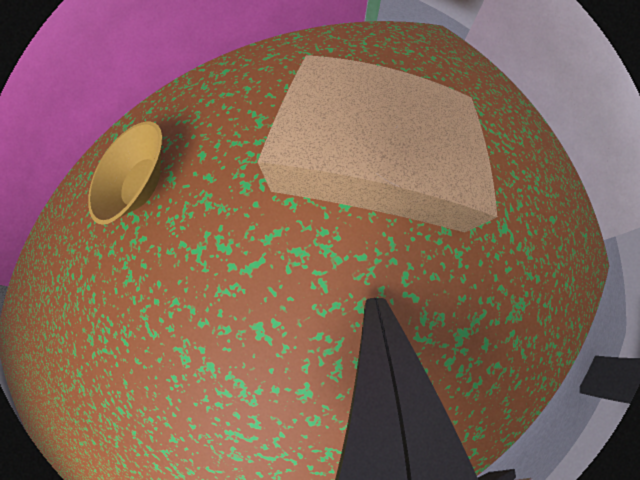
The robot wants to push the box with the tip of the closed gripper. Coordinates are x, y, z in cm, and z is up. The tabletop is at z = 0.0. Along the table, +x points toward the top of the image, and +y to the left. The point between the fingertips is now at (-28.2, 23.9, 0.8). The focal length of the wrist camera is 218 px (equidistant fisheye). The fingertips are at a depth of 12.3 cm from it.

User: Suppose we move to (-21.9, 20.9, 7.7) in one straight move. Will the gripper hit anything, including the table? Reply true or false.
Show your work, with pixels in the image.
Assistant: Path of the gripper's tip: (374, 300) to (471, 142)
Height above the table: 0.8 cm to 7.7 cm
Nothing is in the way.
Answer: false
